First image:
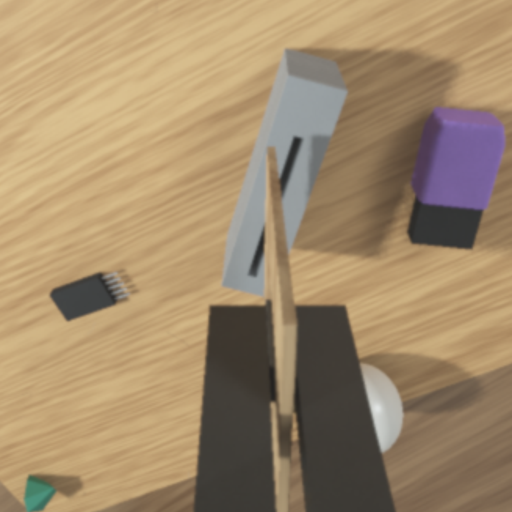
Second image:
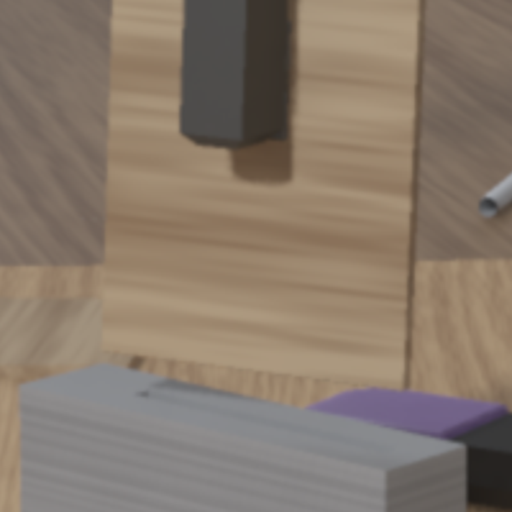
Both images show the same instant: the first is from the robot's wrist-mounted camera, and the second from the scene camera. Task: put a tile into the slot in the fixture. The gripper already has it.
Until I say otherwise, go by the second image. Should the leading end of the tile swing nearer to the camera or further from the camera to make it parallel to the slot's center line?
Further

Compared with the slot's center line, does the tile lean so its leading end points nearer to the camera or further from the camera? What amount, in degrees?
1.7° nearer

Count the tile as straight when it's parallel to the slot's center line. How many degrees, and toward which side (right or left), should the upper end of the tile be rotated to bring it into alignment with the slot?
1.8° to the left

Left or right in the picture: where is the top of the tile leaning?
Right

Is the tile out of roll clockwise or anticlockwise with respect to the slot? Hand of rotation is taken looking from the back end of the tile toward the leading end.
Anticlockwise

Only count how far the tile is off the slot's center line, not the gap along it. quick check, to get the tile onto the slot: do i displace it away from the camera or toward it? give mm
away from the camera, 1.1 mm
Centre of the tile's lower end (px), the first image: (269, 224)
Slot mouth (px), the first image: (274, 210)
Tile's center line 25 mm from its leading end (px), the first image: (274, 286)
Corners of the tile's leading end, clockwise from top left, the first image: (266, 146), (275, 146), (271, 293), (264, 293)
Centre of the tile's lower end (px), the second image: (254, 369)
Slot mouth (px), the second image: (263, 420)
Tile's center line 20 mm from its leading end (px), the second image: (259, 235)
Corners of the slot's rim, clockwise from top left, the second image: (132, 394), (148, 390), (398, 448), (383, 452)
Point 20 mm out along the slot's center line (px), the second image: (263, 287)
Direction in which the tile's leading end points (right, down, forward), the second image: [-0.06, 0.99, 0.11]
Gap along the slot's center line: 8.0 mm
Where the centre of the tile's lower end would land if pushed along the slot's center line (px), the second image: (254, 422)
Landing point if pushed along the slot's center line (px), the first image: (269, 208)

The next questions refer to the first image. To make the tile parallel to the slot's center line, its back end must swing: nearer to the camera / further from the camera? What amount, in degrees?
0.8° nearer

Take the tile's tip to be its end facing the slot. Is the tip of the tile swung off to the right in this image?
No.

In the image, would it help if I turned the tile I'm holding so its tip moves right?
Yes
